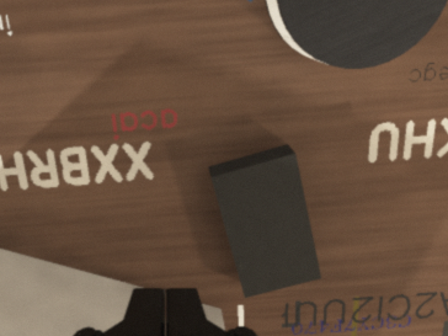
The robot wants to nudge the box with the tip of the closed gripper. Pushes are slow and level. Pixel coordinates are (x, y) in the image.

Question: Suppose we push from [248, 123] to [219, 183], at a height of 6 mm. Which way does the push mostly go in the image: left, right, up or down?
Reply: down

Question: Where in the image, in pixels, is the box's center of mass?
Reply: [265, 223]

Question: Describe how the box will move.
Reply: It slides, and turns counterclockwise by about 20° (seen from above).
